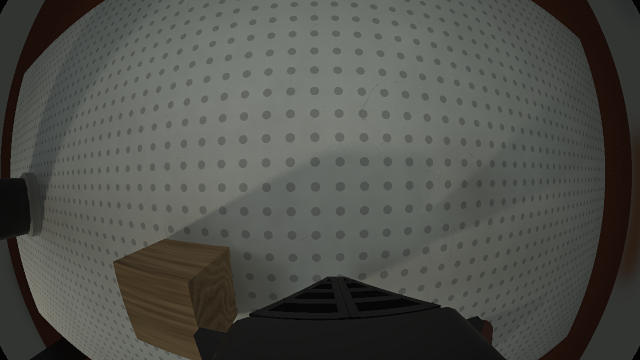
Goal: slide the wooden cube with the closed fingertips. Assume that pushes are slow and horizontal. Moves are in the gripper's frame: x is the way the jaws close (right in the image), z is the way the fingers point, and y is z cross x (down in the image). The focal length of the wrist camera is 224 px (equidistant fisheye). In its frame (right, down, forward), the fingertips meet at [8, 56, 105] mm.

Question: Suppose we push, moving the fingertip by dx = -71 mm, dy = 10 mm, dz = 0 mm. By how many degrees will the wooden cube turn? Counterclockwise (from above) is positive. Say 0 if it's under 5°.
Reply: 0
